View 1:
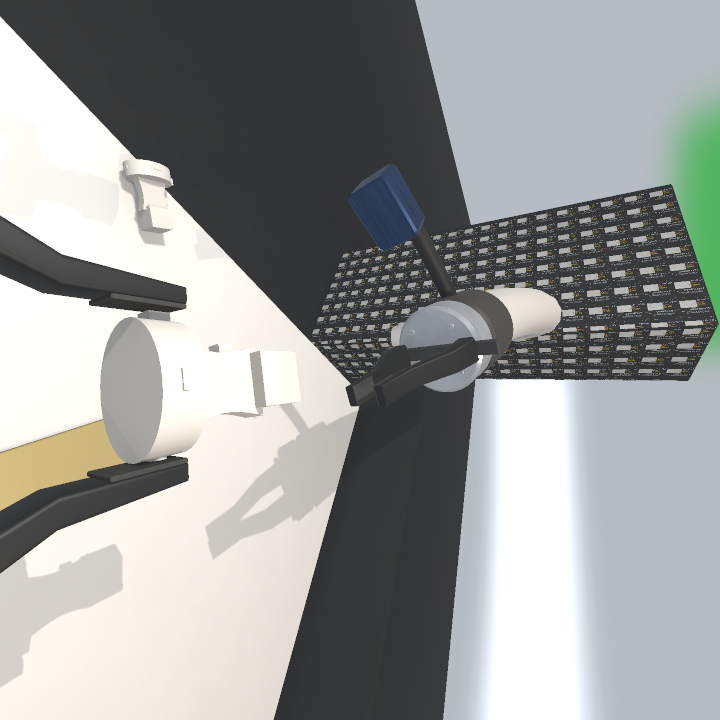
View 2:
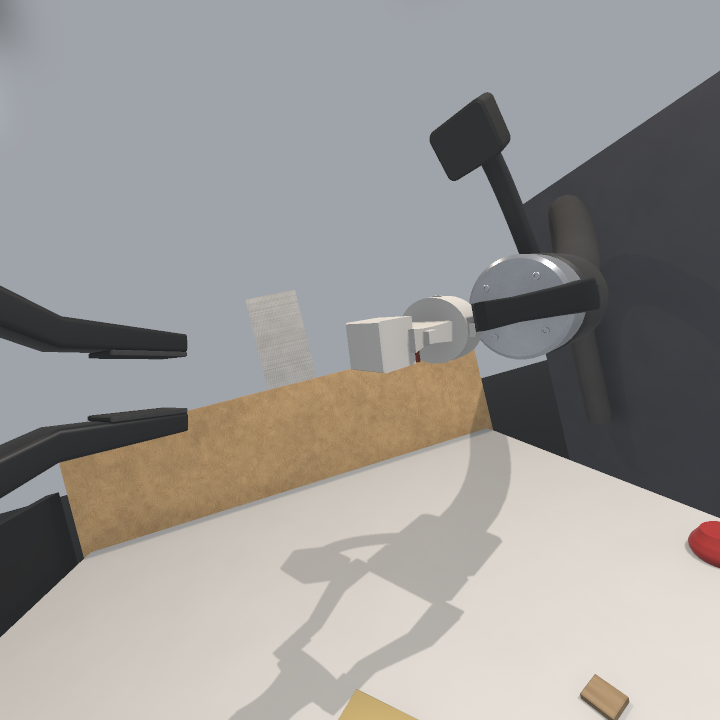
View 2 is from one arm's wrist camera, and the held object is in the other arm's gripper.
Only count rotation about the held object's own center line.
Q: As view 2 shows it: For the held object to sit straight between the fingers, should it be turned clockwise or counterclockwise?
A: Counterclockwise
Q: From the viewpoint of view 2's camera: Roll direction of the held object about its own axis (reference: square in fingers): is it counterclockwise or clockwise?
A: Clockwise
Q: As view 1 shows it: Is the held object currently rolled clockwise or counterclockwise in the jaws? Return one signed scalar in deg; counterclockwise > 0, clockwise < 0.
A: 7.0
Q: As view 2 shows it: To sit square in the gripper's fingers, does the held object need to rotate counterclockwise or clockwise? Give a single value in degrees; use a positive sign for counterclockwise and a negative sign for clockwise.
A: 7.0
